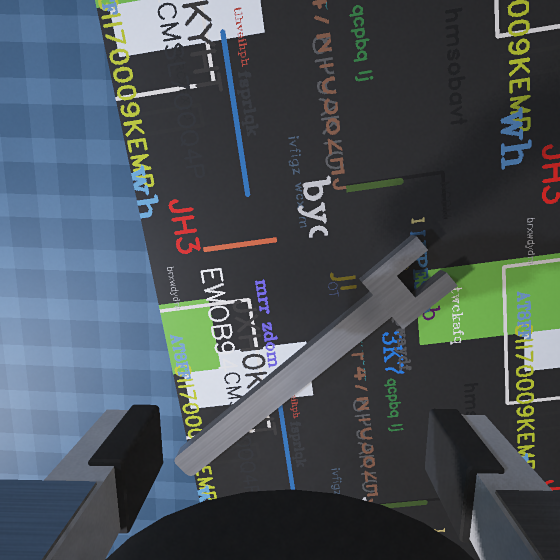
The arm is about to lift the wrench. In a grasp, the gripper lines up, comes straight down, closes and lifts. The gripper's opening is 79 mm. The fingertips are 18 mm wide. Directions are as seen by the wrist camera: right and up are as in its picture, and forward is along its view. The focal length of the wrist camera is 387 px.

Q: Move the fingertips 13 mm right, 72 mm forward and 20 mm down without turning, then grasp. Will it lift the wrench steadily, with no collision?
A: No

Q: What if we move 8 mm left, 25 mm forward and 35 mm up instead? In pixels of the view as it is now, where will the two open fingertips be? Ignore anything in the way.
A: (162, 311) and (379, 312)

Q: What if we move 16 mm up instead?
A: (161, 382) and (426, 385)

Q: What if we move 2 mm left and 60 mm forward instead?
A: (198, 382) and (372, 384)

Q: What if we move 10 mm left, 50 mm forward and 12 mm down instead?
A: (174, 416) and (358, 419)

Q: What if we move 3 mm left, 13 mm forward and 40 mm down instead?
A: (165, 539) and (403, 545)

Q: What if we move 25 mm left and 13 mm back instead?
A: (55, 454) and (350, 459)
